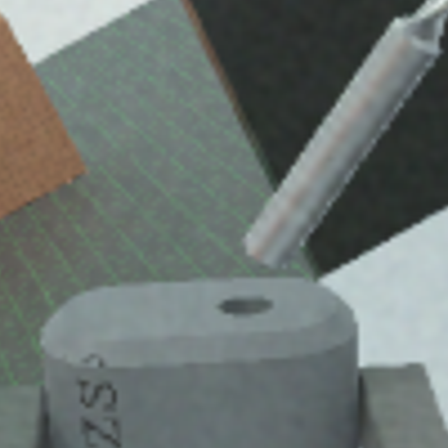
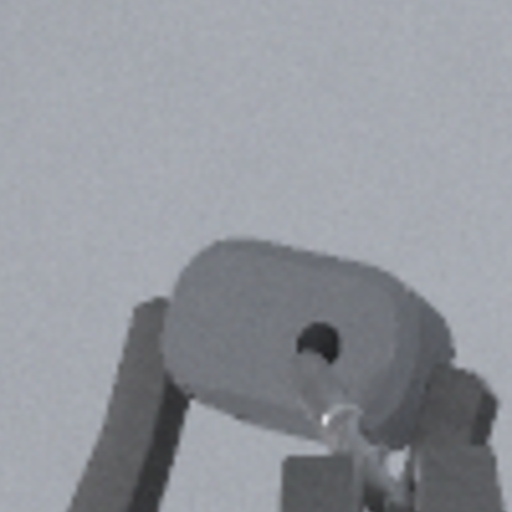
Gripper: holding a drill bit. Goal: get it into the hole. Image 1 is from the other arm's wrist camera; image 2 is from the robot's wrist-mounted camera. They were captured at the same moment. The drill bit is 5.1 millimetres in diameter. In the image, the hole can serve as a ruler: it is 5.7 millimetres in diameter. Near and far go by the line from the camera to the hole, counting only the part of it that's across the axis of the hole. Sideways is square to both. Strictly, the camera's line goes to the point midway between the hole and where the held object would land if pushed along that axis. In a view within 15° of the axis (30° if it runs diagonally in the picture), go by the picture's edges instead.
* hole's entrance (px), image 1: (245, 305)
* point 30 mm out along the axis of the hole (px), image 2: (223, 290)
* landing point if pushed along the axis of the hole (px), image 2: (325, 381)
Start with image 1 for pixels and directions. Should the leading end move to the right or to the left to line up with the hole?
left
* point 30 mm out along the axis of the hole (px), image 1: (231, 9)
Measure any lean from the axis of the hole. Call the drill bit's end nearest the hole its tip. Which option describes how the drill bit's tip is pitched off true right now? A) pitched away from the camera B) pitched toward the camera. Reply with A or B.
A
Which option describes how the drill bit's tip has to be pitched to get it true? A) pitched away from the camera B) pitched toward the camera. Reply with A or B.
B
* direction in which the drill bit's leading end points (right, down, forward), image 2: [-0.21, -0.31, 0.93]
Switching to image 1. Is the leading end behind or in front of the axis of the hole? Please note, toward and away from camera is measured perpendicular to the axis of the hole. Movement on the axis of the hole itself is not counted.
in front
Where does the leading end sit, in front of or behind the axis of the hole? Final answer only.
in front
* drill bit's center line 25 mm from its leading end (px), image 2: (340, 422)
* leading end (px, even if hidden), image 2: (306, 371)
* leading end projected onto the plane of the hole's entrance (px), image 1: (266, 317)
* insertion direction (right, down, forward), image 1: [0.04, 0.90, 0.44]
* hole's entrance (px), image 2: (318, 345)
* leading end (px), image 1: (263, 255)
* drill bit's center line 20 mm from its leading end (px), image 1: (373, 99)
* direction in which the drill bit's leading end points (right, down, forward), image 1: [-0.51, 0.65, 0.56]
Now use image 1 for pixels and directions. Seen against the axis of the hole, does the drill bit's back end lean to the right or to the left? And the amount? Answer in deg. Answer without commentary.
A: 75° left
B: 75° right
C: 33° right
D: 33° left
C
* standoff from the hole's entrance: 7 mm
